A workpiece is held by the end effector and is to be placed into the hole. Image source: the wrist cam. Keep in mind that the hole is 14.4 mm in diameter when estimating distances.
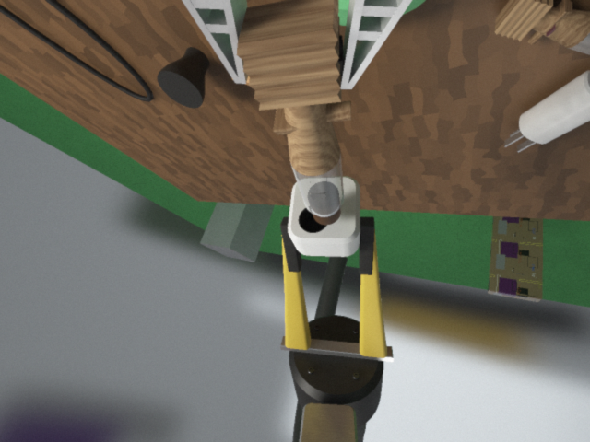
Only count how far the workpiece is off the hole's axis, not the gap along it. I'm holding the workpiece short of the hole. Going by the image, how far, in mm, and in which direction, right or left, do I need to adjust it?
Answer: 7.2 mm, left

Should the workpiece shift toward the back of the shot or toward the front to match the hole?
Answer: Toward the back
